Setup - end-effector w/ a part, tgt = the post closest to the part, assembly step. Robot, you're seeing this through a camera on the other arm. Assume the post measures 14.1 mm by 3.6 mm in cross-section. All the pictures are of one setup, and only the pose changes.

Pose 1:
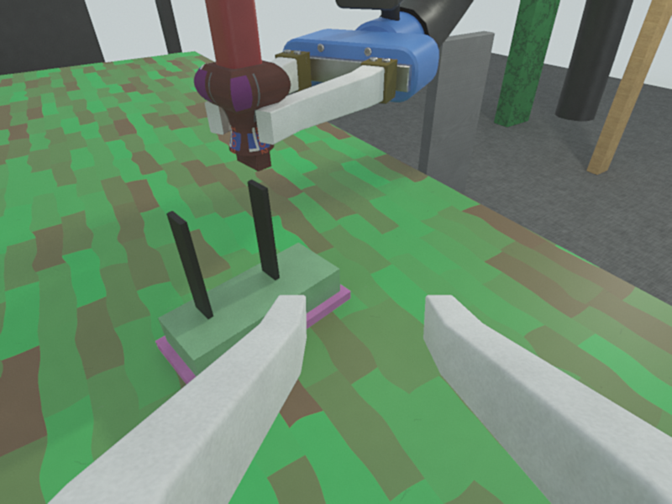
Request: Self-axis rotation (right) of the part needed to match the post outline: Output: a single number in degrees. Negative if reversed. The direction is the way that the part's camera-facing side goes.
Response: 0.0
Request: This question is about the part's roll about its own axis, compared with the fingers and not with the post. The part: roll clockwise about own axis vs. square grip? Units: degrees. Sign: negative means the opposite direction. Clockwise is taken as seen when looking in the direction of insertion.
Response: 18.6
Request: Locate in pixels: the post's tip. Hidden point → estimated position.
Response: (257, 183)
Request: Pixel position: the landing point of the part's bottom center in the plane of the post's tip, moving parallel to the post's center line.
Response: (257, 183)
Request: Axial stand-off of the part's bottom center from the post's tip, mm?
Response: 11.3 mm

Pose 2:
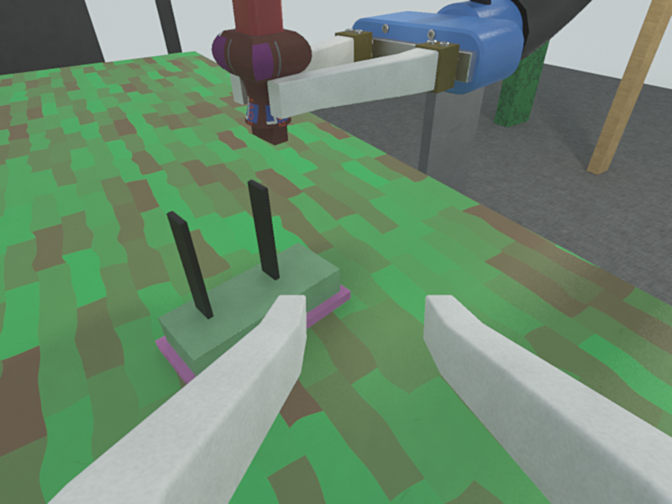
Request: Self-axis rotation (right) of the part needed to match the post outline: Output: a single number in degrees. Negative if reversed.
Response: 0.3
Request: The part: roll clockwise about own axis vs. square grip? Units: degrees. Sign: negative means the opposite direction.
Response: 0.3
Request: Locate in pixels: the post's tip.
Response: (257, 183)
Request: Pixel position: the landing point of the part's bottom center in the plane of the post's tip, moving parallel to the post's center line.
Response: (275, 180)
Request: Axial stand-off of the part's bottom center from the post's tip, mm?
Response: 23.9 mm

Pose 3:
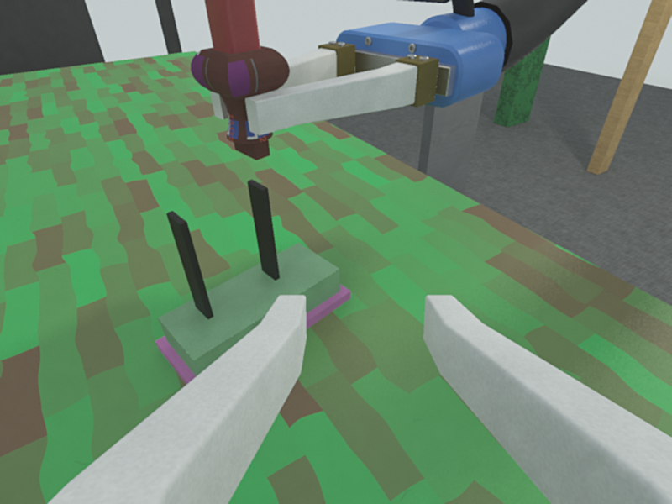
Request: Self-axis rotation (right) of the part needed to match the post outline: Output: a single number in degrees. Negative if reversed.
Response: 0.0
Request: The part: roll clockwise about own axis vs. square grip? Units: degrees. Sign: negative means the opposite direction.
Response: 0.0
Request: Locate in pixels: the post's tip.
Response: (257, 183)
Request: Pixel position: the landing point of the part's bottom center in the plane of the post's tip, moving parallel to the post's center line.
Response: (257, 183)
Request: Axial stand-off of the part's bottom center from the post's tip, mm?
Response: 17.3 mm

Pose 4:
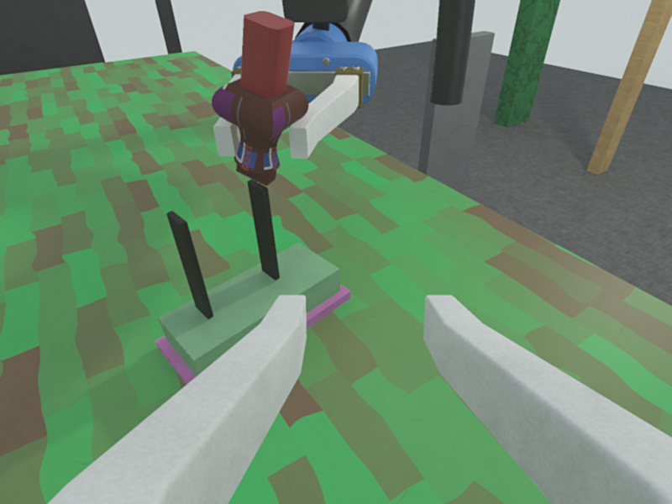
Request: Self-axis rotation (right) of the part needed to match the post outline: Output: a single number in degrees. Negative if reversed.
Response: -20.3
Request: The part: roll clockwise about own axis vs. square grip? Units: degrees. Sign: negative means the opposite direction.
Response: 20.1
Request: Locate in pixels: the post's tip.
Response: (257, 183)
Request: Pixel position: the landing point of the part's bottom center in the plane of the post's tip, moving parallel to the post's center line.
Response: (257, 183)
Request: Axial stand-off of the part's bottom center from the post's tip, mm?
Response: 4.7 mm

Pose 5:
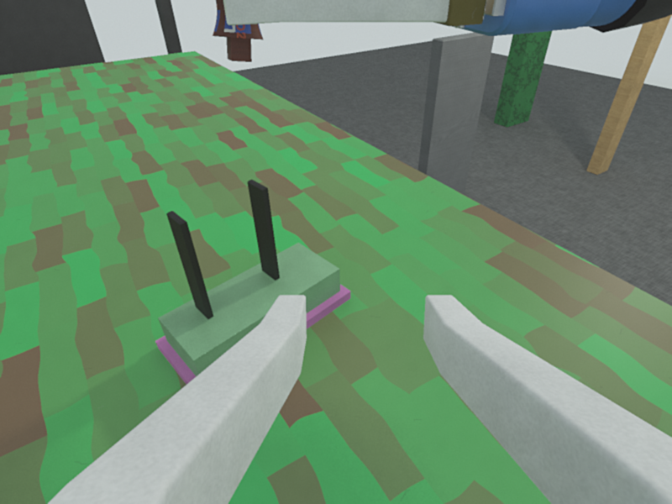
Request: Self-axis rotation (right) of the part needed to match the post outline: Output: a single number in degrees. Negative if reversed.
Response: 25.3
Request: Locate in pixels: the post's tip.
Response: (257, 183)
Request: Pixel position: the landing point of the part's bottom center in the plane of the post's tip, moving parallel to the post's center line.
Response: (256, 179)
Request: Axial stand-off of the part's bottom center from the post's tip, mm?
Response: 59.5 mm

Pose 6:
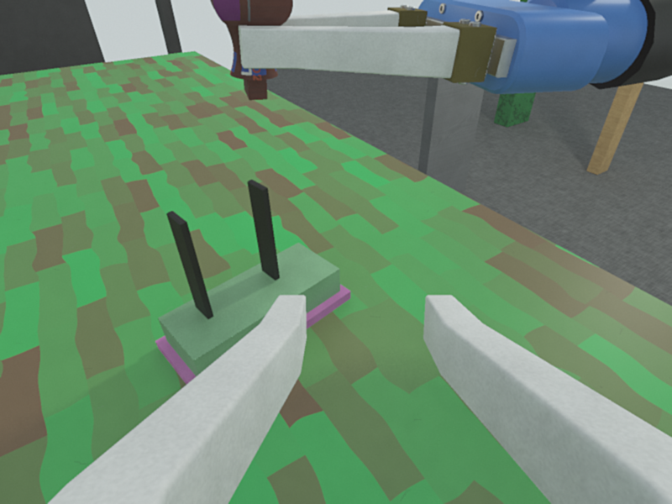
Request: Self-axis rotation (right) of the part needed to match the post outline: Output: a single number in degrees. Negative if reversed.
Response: 27.0
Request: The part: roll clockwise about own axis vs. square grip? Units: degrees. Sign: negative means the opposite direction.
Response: 0.6
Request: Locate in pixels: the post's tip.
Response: (257, 183)
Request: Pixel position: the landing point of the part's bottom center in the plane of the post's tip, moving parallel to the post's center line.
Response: (266, 177)
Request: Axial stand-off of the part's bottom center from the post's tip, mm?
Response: 43.9 mm

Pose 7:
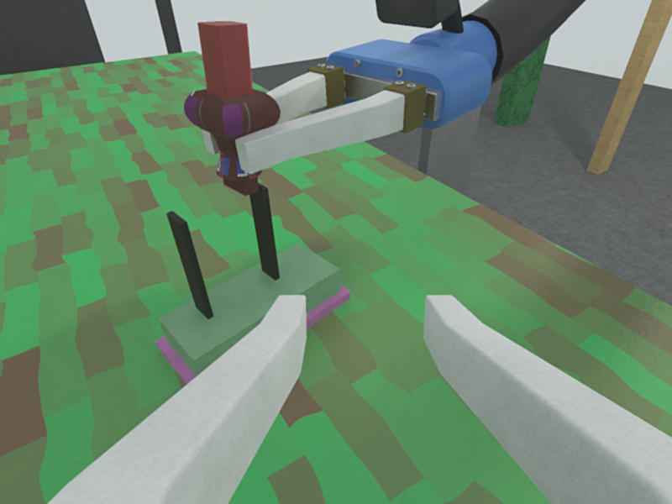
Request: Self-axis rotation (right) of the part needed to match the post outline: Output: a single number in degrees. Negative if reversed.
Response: -2.7
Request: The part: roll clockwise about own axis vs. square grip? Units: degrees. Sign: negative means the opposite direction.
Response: -2.7
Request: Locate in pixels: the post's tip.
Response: (257, 183)
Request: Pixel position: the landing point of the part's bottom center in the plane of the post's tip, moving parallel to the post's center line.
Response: (241, 188)
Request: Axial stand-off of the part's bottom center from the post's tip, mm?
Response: 0.4 mm

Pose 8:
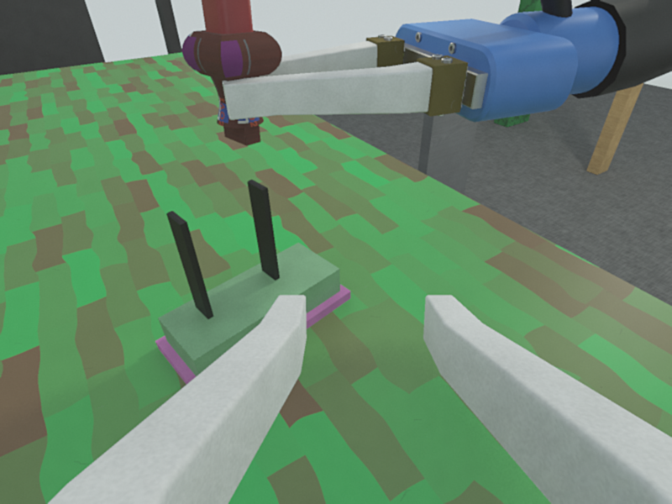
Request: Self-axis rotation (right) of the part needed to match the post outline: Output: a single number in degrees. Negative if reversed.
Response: -1.8
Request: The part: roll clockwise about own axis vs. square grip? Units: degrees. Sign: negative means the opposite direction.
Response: -26.4
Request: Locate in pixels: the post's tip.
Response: (257, 183)
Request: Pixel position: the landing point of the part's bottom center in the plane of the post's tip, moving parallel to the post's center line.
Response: (249, 181)
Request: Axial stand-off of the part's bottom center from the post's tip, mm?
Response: 23.5 mm
